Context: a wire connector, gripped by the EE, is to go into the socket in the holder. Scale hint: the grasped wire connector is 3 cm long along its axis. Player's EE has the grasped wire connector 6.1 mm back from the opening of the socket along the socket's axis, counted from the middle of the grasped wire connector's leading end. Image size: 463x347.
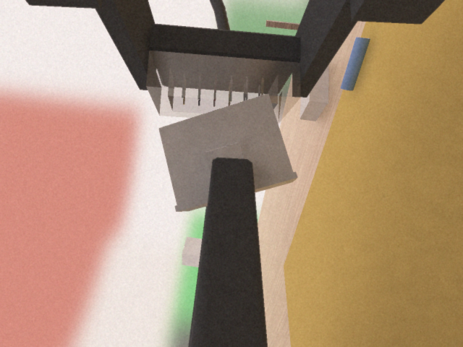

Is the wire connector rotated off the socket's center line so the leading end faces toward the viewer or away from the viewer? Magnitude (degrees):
away, 2.1 degrees
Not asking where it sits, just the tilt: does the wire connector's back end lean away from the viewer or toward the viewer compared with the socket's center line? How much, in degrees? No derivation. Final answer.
toward, 2.1 degrees
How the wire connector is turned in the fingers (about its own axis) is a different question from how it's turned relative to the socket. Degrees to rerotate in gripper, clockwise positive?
+12.4°
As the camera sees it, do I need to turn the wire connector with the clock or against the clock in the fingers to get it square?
with
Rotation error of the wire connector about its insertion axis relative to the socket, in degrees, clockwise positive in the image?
-12.6
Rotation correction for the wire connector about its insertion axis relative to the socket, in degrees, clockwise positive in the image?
+12.6
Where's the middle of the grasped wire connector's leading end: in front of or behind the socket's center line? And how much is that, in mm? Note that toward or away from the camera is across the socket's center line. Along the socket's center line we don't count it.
in front, 5.4 mm
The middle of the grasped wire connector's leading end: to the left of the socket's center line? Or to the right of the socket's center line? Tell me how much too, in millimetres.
left, 2.2 mm
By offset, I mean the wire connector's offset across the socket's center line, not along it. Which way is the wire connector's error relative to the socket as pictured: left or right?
Left
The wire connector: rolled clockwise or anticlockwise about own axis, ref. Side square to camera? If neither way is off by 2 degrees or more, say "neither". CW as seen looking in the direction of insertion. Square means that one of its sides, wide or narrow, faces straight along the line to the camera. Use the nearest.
anticlockwise
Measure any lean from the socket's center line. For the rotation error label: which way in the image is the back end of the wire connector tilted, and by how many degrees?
Right, 17.5°
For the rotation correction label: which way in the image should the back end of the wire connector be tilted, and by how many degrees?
Left, 17.5°
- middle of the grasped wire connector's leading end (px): [215, 117]
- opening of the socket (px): [222, 107]
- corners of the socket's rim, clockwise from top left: [167, 95], [277, 103], [267, 118], [172, 111]
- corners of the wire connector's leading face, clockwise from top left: [158, 127], [268, 92], [267, 108], [172, 138]
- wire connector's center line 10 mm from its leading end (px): [222, 143]
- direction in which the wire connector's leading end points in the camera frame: [-0.26, -0.95, 0.16]
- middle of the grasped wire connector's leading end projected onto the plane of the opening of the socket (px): [216, 101]
